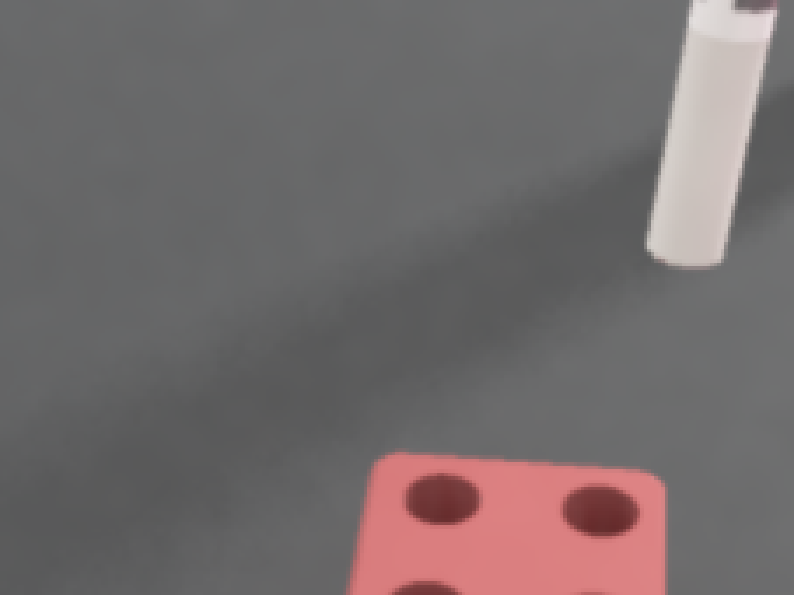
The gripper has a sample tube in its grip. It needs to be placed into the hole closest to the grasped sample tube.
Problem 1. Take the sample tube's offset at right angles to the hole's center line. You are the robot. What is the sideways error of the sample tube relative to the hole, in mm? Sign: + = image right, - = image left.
+14 mm
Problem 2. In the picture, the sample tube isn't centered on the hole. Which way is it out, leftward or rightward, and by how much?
Rightward, 14 mm
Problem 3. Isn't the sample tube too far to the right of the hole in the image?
Yes
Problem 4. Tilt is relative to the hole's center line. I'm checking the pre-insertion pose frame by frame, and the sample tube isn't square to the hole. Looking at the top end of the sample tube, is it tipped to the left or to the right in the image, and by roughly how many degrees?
To the right, about 4.3°
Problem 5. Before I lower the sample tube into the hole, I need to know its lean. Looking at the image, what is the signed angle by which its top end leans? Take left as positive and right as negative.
-4.3°
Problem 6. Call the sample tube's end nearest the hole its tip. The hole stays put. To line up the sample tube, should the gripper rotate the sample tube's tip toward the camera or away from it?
Rotate the tip 10.1° away from the camera.
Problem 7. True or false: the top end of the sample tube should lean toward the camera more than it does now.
True
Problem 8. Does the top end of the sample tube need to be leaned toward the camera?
Yes
